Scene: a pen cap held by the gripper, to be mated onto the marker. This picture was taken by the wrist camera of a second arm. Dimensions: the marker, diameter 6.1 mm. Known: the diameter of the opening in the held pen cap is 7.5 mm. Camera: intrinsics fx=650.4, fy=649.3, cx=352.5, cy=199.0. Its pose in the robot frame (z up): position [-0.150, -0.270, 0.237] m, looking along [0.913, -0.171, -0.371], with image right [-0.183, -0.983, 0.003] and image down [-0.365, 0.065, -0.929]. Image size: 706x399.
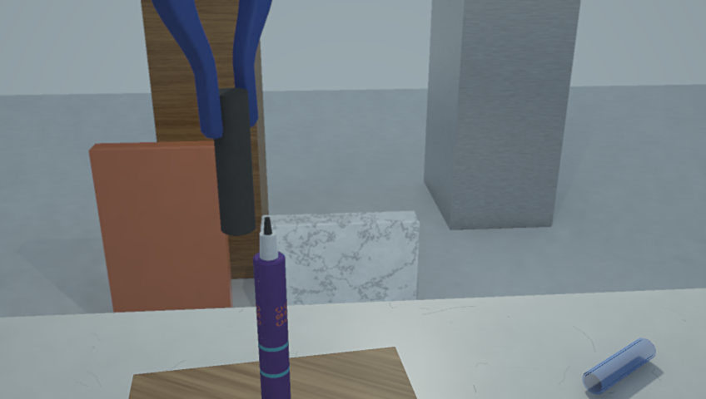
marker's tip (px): (267, 217)
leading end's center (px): (238, 229)
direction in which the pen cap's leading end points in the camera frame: [0.00, 0.93, 0.37]
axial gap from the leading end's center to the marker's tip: 0 mm
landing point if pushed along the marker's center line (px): (238, 229)
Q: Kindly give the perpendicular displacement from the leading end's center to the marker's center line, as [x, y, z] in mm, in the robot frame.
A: [7.7, -9.4, 0.0]
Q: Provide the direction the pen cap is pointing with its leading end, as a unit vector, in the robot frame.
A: [0.00, 0.00, -1.00]
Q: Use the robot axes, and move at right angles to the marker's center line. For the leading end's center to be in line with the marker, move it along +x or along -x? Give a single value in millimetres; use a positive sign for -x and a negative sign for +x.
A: -8
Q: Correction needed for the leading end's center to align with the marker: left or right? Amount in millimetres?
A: right, 9 mm
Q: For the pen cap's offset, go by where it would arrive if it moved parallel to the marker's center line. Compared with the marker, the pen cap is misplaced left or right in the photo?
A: Left
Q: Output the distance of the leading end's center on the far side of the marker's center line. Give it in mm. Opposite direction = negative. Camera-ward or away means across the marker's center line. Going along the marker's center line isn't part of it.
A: -8
